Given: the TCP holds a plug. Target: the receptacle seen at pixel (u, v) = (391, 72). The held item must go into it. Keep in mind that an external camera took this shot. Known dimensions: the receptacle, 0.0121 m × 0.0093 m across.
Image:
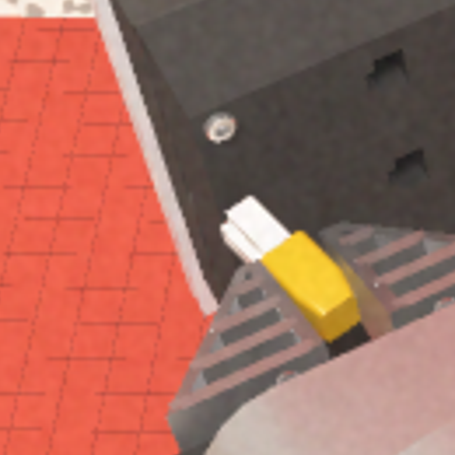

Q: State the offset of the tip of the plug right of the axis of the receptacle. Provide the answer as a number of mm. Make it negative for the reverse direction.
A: -44
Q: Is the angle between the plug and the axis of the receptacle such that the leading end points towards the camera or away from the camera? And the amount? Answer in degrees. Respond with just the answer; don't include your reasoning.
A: towards, 3°
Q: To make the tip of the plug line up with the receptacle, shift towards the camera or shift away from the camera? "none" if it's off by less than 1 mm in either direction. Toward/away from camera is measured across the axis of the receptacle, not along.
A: towards
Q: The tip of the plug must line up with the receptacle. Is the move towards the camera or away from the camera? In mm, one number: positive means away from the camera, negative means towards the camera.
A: -10
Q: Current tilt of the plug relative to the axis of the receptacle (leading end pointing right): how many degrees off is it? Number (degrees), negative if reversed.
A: -12
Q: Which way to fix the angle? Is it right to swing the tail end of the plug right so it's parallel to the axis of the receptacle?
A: no
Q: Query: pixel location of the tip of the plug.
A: (242, 219)
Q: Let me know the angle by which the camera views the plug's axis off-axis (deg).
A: 56°
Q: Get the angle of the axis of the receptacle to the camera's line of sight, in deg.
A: 52°
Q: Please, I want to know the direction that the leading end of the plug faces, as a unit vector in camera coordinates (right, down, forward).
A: [-0.69, -0.60, 0.40]
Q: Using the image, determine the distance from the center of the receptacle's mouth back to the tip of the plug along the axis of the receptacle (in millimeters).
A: 7 mm
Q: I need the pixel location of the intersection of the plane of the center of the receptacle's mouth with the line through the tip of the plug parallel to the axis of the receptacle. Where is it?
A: (230, 198)
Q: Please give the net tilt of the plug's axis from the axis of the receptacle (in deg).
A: 12°
